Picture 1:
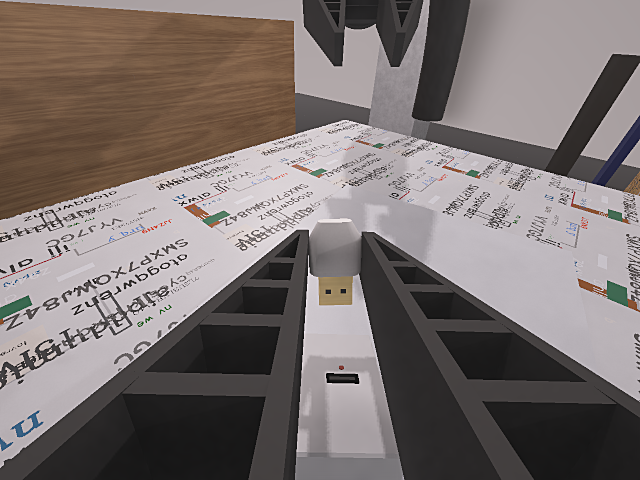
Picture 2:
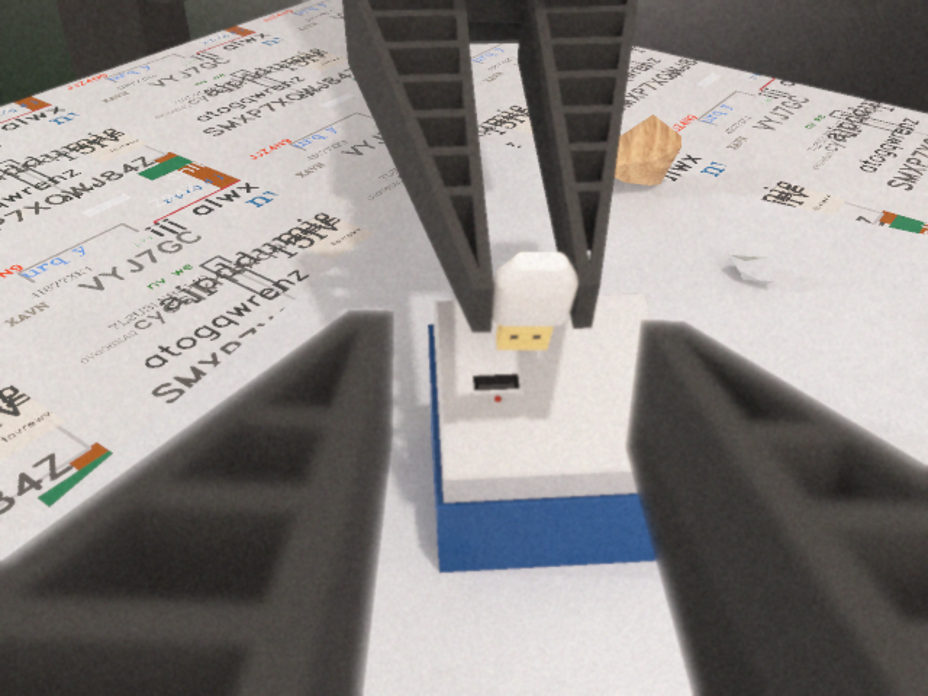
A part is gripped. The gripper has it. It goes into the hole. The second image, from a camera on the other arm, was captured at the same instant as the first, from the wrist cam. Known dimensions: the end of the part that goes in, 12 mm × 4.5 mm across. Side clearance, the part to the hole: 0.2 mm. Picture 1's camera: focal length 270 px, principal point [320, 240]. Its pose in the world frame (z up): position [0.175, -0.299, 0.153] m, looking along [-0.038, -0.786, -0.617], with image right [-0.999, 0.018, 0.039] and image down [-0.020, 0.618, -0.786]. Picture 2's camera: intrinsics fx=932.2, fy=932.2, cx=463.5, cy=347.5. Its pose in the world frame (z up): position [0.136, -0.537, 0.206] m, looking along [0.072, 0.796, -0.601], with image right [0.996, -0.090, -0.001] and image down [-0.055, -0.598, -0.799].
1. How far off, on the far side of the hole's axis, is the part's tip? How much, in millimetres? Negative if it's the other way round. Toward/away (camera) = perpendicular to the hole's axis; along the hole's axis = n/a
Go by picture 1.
+5.5

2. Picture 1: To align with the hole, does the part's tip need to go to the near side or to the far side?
near side

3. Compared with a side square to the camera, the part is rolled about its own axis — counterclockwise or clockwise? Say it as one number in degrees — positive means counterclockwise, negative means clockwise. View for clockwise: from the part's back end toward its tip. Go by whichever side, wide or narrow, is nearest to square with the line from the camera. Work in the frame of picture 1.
+3.4

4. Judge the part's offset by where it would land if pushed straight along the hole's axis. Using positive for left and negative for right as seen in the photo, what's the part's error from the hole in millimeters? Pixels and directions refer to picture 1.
+4.6 mm

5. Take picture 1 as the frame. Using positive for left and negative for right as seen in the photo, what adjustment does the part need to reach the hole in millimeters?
-4.6 mm

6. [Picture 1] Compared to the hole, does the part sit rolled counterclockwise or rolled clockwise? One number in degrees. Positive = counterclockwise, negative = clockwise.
0.0

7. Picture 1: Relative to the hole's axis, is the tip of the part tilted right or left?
right

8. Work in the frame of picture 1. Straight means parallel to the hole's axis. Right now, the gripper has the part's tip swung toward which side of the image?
Right

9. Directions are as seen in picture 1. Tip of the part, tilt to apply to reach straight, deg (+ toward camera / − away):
1.7°

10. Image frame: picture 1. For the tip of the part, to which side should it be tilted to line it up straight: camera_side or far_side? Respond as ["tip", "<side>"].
["tip", "camera_side"]
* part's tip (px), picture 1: [335, 302]
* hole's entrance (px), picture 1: [342, 378]
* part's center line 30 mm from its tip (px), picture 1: [334, 222]
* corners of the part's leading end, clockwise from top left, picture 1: [318, 299], [351, 298], [352, 305], [319, 306]
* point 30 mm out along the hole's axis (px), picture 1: [348, 308]
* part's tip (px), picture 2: [521, 342]
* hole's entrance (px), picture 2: [496, 382]
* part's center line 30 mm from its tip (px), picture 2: [540, 263]
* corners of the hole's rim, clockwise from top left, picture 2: [472, 375], [518, 373], [520, 389], [473, 391]
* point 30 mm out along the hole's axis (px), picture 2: [502, 319]
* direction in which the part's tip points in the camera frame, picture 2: [-0.09, 0.55, 0.83]
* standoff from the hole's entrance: 28.7 mm
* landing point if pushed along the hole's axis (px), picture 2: [512, 401]
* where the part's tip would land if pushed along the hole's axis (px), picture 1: [331, 366]

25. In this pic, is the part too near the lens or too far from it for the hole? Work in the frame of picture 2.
Too near

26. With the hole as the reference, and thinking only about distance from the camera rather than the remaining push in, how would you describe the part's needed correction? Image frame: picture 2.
Further from the camera

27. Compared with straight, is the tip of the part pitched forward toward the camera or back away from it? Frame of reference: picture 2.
The tip is pitched forward toward the camera.

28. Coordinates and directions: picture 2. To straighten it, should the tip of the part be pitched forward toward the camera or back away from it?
The tip should be pitched back away from the camera.
